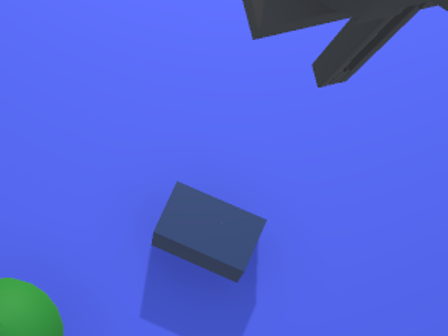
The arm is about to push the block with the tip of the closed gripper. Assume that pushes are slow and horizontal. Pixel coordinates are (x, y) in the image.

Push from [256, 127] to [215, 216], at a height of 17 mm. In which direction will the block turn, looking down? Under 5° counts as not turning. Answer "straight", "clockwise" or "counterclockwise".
straight
